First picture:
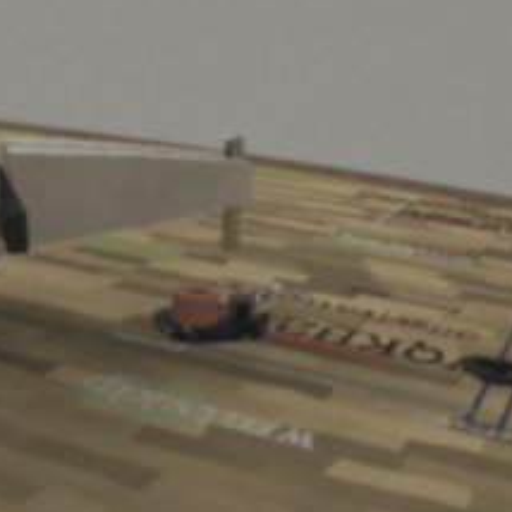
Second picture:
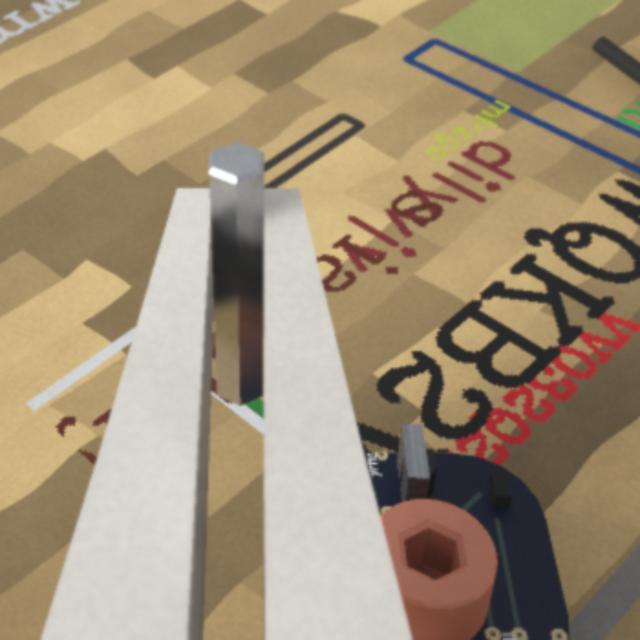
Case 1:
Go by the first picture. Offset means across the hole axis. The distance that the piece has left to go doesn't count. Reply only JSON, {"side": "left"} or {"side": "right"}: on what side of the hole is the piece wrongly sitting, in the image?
{"side": "right"}

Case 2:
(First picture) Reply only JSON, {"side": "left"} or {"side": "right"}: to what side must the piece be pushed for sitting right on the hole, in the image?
{"side": "left"}

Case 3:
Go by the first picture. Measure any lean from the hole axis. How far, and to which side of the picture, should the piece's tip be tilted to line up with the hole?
2° to the left

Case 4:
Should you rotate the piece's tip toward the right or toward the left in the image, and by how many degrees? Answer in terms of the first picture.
Toward the left, 2°

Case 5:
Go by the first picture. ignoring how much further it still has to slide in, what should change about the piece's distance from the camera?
make it closer
